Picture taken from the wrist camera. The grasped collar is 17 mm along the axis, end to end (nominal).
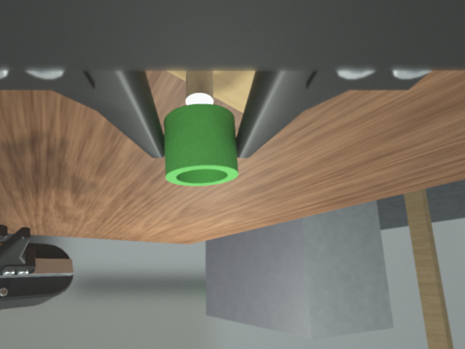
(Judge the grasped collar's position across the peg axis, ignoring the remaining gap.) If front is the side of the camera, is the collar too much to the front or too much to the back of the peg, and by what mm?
Too much to the front, 4.3 mm.

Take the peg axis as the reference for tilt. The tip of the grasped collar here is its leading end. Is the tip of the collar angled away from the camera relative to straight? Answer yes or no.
no

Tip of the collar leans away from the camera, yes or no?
No

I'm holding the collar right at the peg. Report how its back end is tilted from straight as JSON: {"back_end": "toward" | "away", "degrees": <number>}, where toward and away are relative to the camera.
{"back_end": "away", "degrees": 4}

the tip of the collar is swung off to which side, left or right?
left

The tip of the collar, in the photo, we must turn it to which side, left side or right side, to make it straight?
right

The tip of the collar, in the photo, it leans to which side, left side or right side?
left
